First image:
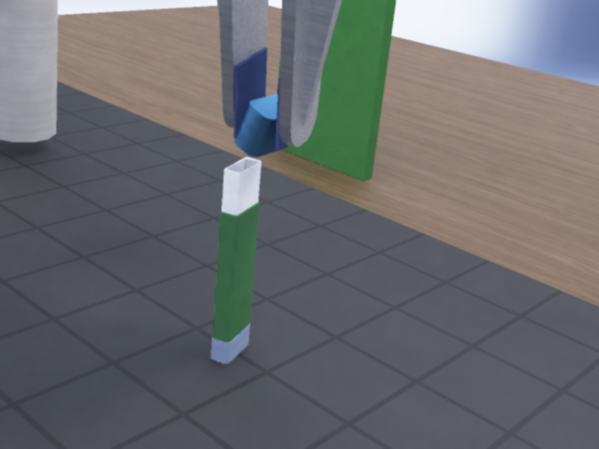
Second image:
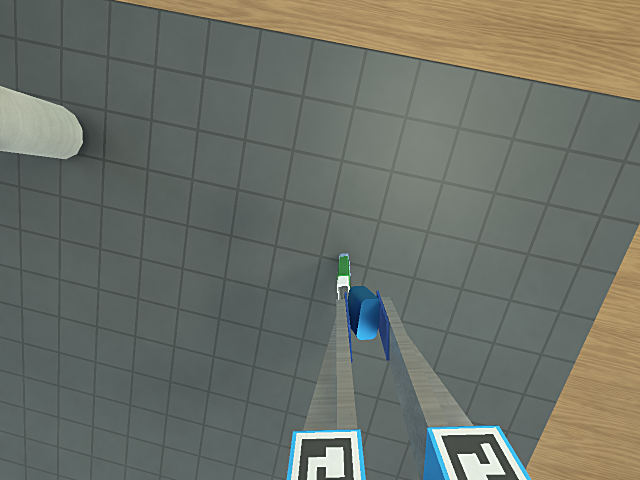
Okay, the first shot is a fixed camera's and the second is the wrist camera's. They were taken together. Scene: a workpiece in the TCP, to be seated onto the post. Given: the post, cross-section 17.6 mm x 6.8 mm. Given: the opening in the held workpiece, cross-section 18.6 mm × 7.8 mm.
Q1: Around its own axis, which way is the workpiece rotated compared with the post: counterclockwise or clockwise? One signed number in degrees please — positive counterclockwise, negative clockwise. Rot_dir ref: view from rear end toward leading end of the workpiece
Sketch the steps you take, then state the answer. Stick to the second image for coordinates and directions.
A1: Across its leading end, its midline runs from (353,322) to (359,285)
Matched to the post, that would run from (357,322) to (354,286)
So it's rolled about 13° clockwise
Answer: -13
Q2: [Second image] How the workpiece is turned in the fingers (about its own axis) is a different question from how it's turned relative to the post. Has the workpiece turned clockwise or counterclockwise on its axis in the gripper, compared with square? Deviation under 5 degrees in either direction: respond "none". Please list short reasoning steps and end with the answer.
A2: Across its leading end, its midline runs from (353,322) to (359,285)
Square in the fingers, that would run from (357,322) to (355,286)
So it's rolled about 11° clockwise
Answer: clockwise
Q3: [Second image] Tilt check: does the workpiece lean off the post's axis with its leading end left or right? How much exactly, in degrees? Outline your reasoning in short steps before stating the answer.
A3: Leading end at (356,304)
10 mm back along its center line: (363,313)
If it were straight, that would be at (356,312)
The difference has a component of 6.9 px right
At about 1.96 px/mm, that's 6.9 / 1.96 = 3.5 mm
Its rear end leans asin(3.5 / 10) = 20° that way, so its leading end points left
Answer: left, 20 degrees
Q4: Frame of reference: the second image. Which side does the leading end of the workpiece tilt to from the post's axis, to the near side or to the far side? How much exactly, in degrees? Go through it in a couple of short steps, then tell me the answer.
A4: Leading end at (356,304)
10 mm back along its center line: (363,313)
If it were straight, that would be at (356,312)
The difference has a component of 1.3 px to the far side
At about 1.82 px/mm, that's 1.3 / 1.82 = 0.7 mm
Its rear end leans asin(0.7 / 10) = 4° that way, so its leading end points to the near side
Answer: near side, 4 degrees
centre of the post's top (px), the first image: (243,165)
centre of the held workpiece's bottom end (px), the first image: (261,144)
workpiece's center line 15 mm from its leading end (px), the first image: (276,109)
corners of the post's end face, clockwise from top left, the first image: (223,169), (246,157), (262,161), (239,173)
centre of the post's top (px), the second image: (344,298)
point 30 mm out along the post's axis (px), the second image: (343,322)
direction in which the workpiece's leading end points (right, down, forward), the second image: [-0.27, -0.23, 0.94]
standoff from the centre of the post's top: 9.7 mm
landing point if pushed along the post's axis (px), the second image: (355,297)
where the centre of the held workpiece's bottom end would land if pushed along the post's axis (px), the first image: (259,169)
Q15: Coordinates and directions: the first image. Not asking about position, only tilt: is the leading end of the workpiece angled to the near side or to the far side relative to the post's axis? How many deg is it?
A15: far side, 14 degrees
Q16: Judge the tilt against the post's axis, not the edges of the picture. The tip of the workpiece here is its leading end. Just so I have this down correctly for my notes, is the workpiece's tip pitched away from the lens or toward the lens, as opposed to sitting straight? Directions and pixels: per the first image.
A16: Away
